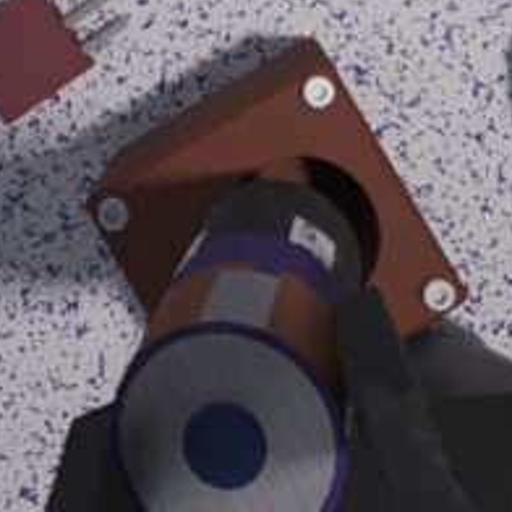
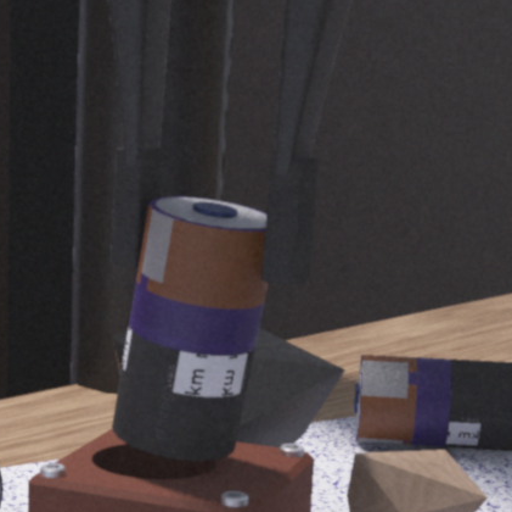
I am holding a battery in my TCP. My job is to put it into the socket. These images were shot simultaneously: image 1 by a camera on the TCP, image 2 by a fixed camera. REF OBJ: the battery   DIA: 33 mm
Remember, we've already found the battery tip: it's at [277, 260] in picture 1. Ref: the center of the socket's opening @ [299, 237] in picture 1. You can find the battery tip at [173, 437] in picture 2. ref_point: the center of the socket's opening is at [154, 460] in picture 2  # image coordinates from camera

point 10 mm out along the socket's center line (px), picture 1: [302, 253]
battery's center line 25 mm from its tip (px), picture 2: [189, 348]
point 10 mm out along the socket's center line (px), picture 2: [155, 424]
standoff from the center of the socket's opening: 7 mm
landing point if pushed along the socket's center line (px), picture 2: [172, 463]
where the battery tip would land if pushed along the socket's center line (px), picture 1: [276, 248]
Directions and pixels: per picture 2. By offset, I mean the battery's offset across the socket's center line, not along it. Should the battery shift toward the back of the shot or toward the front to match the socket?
Toward the back
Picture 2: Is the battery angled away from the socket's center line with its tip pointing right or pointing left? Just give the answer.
left
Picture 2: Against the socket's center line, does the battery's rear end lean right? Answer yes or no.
yes
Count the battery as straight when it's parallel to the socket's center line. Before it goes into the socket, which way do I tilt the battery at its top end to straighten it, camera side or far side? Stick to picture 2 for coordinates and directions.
Far side
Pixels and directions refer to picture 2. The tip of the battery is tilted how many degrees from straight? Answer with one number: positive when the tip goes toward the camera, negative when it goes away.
-4°
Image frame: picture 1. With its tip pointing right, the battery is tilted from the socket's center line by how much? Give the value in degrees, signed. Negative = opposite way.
+9
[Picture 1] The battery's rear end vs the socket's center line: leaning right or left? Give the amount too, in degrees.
9 degrees left
